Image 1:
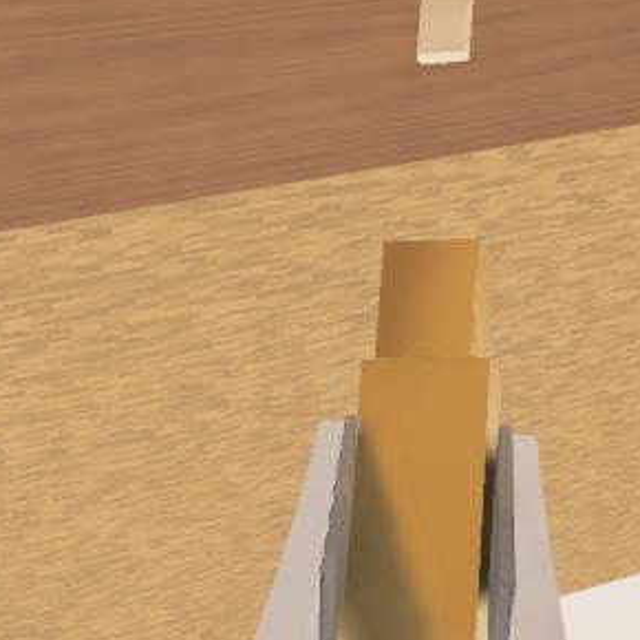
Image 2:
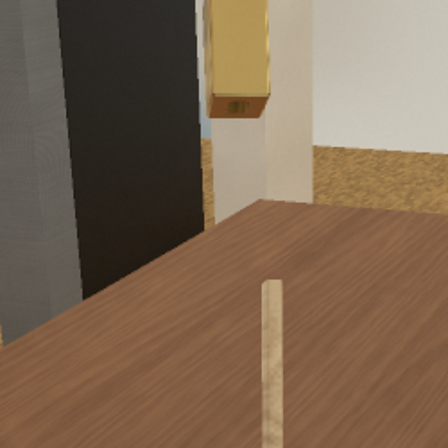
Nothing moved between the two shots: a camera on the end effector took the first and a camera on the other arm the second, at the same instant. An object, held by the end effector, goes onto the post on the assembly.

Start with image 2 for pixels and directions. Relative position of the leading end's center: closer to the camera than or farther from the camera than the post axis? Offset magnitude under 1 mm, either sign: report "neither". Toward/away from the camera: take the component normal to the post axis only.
neither

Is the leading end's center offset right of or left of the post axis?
Left

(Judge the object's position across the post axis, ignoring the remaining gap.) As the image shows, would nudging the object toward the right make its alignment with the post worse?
No

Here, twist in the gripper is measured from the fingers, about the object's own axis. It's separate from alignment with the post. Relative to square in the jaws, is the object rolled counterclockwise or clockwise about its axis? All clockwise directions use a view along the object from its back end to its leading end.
Counterclockwise
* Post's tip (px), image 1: [442, 57]
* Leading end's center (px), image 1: [439, 249]
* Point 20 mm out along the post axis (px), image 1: [429, 242]
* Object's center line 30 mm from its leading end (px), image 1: [419, 552]
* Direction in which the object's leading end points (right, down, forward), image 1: [0.07, -0.96, 0.29]
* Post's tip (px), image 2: [271, 282]
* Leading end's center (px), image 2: [237, 107]
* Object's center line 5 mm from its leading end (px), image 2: [236, 61]
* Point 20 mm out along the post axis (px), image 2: [270, 99]
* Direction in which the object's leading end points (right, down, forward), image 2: [0.03, 1.00, 0.08]
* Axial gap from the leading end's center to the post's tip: 0.0191 m
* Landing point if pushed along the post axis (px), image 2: [238, 282]
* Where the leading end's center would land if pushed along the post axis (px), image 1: [451, 77]
